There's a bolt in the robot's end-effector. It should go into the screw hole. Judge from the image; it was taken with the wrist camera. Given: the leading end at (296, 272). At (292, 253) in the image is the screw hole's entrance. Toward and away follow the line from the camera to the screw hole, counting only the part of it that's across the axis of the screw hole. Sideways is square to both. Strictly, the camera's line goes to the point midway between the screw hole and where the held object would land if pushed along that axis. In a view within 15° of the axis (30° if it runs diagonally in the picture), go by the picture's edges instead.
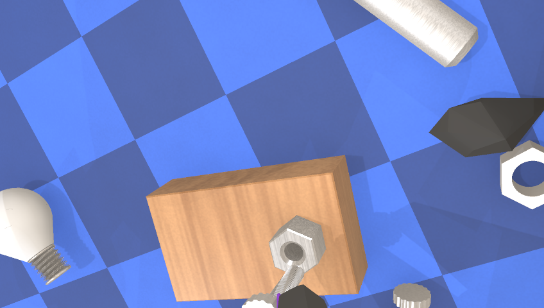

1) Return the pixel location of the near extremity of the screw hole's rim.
(297, 246)
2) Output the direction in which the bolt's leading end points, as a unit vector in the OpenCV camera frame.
[0.35, -0.25, 0.90]
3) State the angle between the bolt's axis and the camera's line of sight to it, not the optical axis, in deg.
32°
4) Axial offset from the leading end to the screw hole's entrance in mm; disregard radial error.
7 mm
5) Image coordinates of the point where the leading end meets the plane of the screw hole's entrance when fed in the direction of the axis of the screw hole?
(303, 260)
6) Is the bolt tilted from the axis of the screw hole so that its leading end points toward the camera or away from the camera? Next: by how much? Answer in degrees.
0°
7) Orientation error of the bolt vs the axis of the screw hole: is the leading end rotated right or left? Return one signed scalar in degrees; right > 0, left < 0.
2
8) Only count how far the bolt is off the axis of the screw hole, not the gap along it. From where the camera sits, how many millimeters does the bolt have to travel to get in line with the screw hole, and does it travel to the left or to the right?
4 mm, to the left
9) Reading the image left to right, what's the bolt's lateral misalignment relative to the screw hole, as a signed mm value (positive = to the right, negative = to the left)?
+4 mm
